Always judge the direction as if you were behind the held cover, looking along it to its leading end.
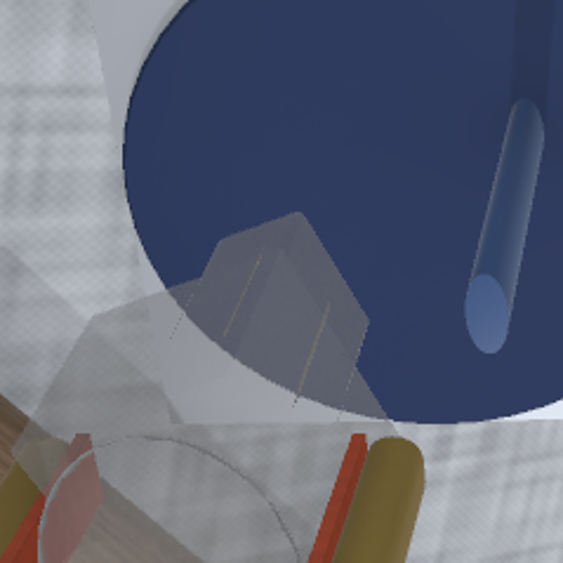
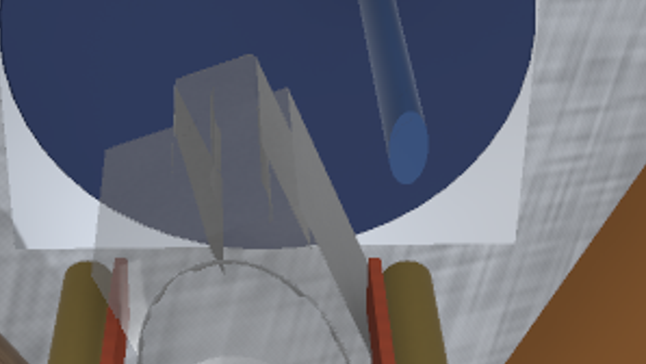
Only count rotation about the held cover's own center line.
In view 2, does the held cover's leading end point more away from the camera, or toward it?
Away
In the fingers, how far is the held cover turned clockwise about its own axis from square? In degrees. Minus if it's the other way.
-21
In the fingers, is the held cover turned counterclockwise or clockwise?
Counterclockwise
